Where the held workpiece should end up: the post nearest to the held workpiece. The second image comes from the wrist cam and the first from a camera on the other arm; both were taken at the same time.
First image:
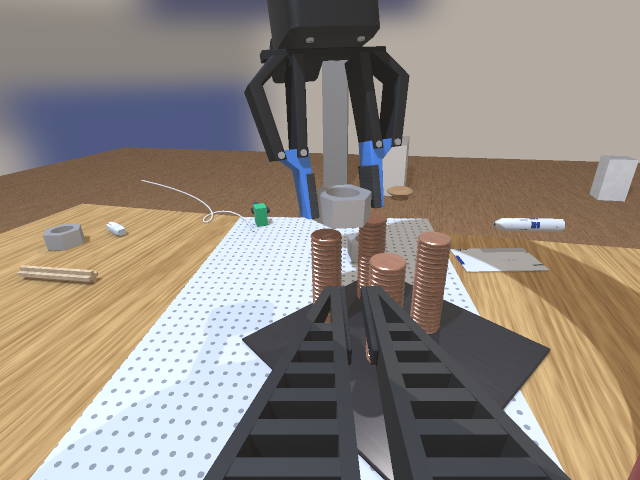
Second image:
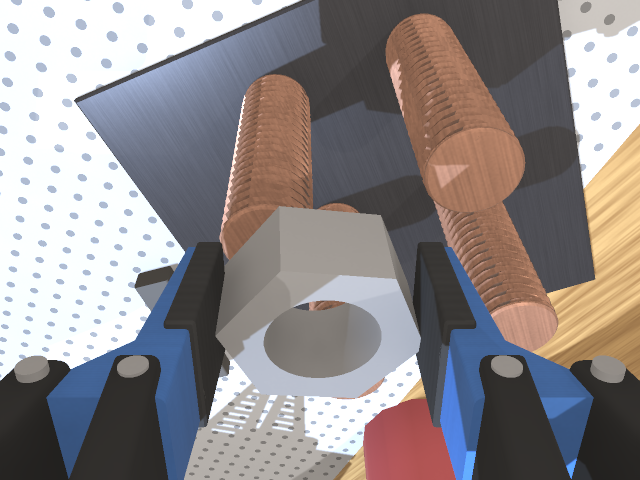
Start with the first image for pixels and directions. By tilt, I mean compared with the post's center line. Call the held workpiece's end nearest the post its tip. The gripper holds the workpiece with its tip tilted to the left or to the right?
The tip is tilted to the left.

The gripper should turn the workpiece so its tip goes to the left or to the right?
So the tip goes to the right.

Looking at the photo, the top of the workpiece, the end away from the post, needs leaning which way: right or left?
left

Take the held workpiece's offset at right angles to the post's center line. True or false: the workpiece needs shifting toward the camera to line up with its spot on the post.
True

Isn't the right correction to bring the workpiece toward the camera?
Yes

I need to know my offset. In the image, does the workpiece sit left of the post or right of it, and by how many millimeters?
Right of it, 11.5 mm

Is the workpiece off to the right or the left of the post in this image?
The right

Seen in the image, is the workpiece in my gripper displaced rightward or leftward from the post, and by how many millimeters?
Rightward, 11.5 mm
